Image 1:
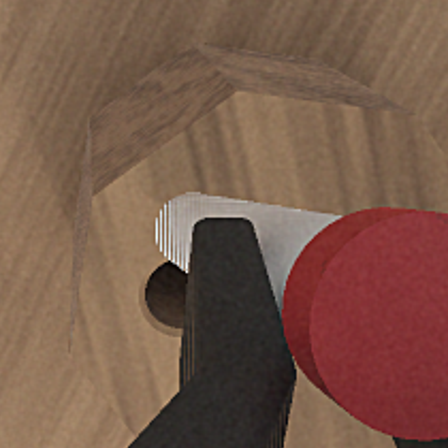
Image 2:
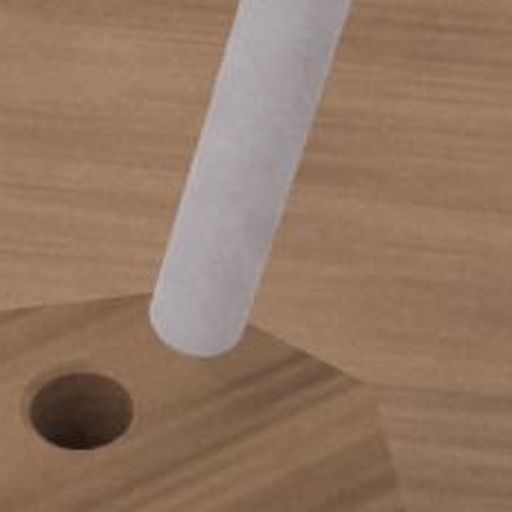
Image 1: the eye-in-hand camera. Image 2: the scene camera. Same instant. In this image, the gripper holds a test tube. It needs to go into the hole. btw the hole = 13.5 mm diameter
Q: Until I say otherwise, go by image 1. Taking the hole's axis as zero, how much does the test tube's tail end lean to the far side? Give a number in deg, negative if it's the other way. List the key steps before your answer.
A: Tip at (191, 229)
50 mm back along its center line: (256, 256)
If it were straight, that would be at (236, 354)
The difference has a component of 83.4 px to the near side
At about 8.06 px/mm, that's 83.4 / 8.06 = 10.3 mm
Its tail end leans asin(10.3 / 50) = 12° that way, so its tip points to the far side
=> -12
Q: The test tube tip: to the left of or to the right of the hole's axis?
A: Right
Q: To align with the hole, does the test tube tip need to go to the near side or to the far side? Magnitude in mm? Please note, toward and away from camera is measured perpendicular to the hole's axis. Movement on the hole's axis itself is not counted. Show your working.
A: Image 1: tip at (191, 229), hole at (183, 296)
Image 2: tip at (194, 325), hole at (81, 404)
Let g be the gap along the axis, d the offset away from image 1's camera, and s the offset to the right in image 1
s ≈ 4.7 mm
In image 1 it looks -10.1 mm out along the axis: 0.36 g + 0.93 d - 0.03 s = -10.1
In image 2 it looks 9.1 mm out along the axis: 0.68 g - 0.37 d - 0.63 s = 9.1
Solving: g = 9.8 mm, d = -14.5 mm
=> 14.5 mm to the far side
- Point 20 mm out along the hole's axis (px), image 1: (195, 340)
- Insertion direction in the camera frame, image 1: [0.04, -0.27, 0.96]
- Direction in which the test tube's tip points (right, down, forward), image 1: [0.00, -0.04, 1.00]
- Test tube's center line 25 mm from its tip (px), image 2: (239, 180)
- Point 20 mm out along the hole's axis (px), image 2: (75, 294)
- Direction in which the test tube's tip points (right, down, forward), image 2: [-0.23, 0.73, 0.65]
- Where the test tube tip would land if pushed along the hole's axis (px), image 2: (195, 378)
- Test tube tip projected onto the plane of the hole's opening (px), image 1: (185, 213)
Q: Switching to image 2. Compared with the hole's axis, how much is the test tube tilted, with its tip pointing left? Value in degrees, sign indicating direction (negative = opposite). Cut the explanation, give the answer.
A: 13
